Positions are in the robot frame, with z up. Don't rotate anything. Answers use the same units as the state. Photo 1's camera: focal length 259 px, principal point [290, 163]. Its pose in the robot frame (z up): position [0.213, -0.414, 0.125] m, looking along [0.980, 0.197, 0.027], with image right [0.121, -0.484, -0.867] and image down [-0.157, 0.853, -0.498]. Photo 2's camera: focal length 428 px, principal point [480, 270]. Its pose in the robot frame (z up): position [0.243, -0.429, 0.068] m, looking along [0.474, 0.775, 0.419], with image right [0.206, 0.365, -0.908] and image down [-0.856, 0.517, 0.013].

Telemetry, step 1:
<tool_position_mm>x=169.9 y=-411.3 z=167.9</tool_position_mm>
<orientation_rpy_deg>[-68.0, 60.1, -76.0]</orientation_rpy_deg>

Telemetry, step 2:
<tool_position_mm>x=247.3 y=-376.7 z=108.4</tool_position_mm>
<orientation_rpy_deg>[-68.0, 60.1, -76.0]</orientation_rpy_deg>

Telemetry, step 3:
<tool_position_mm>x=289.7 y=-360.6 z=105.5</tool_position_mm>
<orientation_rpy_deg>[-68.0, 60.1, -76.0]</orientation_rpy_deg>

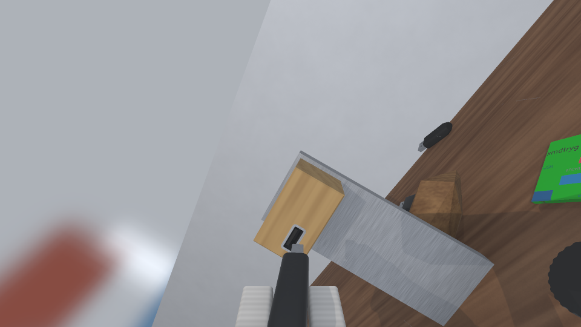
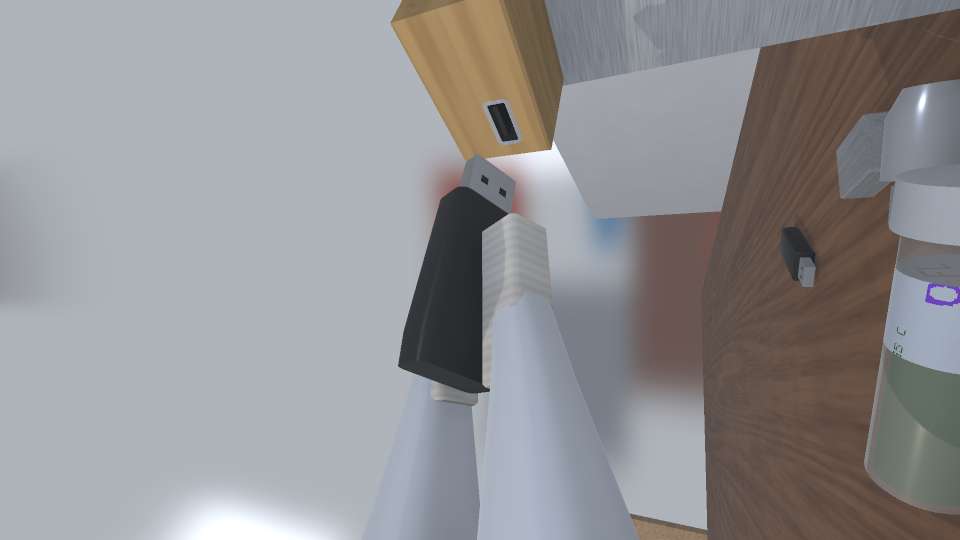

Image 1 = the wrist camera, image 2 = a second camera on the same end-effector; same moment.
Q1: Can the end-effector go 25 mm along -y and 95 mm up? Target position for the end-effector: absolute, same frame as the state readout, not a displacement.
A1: x=289.7 y=-385.6 z=200.5

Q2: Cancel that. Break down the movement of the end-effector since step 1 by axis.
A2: x=119.8 y=50.7 z=-62.4

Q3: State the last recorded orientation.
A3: [-68.0, 60.1, -76.0]
